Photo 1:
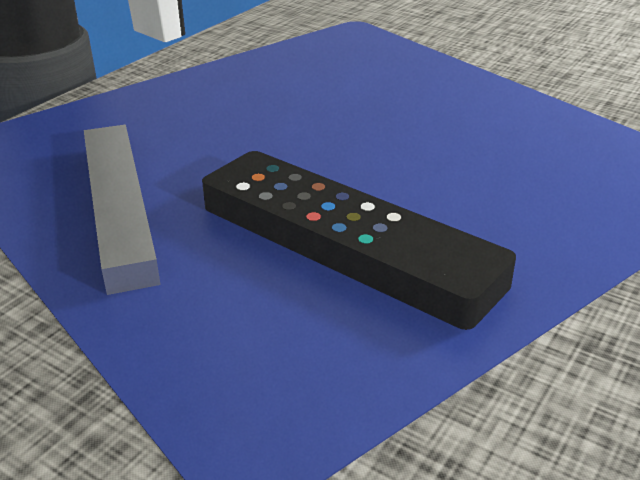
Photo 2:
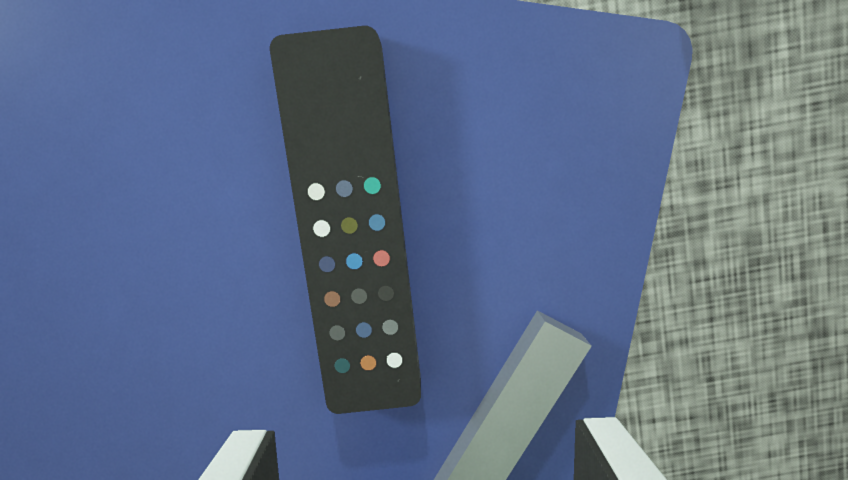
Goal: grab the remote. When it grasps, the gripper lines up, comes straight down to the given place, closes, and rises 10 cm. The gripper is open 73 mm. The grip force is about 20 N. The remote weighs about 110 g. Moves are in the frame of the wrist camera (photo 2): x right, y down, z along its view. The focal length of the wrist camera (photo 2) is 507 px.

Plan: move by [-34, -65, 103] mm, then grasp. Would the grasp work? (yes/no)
yes

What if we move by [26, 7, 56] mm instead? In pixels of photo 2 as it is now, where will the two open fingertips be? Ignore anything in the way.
[396, 415] and [600, 408]

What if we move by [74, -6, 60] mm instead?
[529, 375] and [727, 368]
